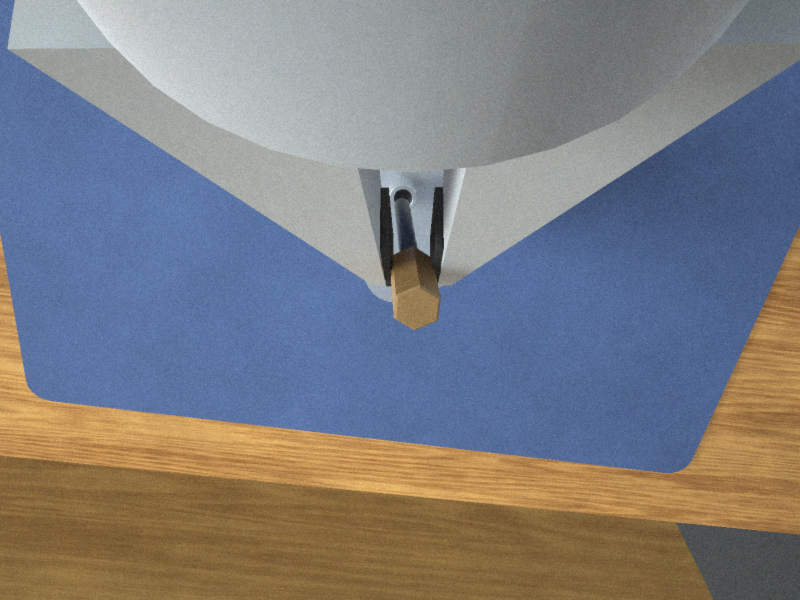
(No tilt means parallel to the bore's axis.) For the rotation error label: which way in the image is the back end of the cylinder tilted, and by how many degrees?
Right, 4°
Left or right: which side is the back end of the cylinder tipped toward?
Right
